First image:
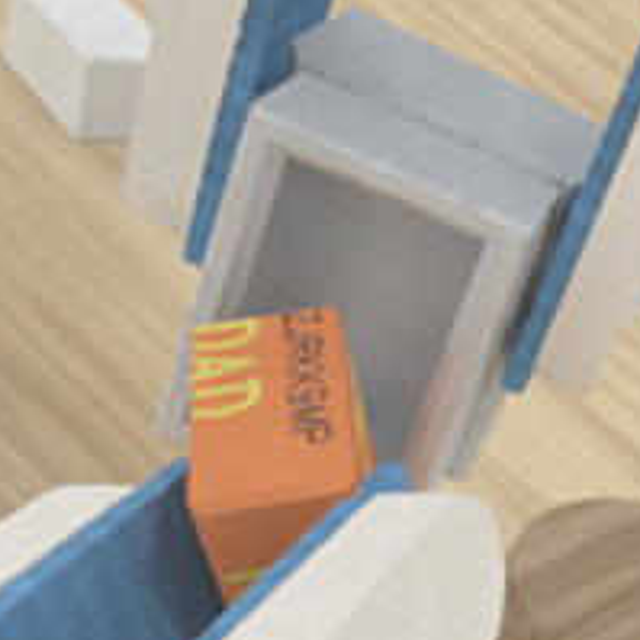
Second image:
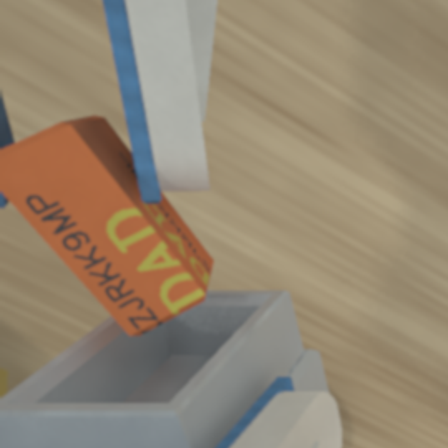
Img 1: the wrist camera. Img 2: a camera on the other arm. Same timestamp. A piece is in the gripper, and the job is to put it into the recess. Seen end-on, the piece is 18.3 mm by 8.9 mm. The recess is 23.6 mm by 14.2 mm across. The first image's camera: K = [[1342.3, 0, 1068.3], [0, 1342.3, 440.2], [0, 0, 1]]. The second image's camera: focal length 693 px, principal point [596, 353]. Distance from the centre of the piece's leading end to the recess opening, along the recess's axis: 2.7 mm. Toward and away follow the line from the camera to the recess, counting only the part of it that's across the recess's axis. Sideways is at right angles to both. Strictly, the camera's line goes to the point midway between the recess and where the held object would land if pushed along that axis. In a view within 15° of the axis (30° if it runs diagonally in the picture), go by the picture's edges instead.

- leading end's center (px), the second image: [179, 298]
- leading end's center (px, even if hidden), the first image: [297, 414]
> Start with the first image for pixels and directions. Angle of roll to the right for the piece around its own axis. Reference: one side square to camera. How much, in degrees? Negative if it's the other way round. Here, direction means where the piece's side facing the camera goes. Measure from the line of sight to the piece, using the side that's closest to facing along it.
-10
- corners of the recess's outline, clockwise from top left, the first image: [280, 159], [482, 247], [386, 490], [198, 421]
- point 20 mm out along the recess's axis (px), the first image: [219, 471]
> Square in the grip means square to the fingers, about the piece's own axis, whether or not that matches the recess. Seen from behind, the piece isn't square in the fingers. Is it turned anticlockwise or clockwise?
clockwise
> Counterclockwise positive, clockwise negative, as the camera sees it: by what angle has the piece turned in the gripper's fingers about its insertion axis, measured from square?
-6°
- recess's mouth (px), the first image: [337, 336]
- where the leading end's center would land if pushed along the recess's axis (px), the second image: [186, 318]
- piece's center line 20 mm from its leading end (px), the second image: [56, 148]
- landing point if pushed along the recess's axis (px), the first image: [311, 398]
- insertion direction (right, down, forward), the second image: [0.00, 0.86, 0.50]
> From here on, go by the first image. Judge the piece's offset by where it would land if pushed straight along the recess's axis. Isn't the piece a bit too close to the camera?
No
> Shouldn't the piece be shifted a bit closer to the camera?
Yes
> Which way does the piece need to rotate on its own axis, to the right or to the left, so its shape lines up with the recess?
right
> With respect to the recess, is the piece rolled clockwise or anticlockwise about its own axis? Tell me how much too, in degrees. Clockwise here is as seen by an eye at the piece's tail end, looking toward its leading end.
anticlockwise, 26 degrees
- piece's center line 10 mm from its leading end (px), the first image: [302, 495]
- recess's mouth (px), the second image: [157, 341]
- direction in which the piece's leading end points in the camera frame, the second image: [0.38, 0.78, 0.49]
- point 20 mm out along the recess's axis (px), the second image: [95, 173]
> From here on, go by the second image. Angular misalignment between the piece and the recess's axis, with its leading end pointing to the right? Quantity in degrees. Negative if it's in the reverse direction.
+19
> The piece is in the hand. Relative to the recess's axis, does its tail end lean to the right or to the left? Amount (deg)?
left, 19 degrees
